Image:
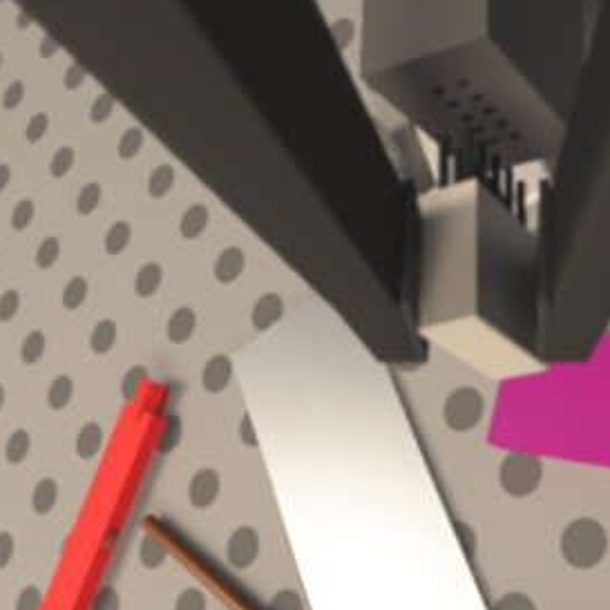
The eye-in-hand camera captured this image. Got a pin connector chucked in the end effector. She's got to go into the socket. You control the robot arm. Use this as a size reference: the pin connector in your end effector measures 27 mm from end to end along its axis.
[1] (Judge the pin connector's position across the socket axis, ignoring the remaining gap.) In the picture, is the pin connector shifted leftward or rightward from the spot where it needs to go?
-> It's shifted rightward.
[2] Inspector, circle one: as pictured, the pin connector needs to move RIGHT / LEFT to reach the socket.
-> Left
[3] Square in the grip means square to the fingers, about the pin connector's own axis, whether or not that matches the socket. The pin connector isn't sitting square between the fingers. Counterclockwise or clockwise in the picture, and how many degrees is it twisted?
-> Counterclockwise, 27°
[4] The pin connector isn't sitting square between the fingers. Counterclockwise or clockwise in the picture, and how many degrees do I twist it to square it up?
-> Clockwise, 27°
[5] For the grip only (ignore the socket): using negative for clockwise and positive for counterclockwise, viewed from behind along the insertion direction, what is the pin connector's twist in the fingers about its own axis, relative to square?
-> 27°
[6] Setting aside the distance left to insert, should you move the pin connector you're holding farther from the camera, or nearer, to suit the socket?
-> Farther
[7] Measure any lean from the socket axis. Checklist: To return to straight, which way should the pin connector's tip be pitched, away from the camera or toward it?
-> The tip should be pitched 4° toward the camera.
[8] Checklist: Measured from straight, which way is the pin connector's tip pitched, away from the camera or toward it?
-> The tip is pitched 4° away from the camera.
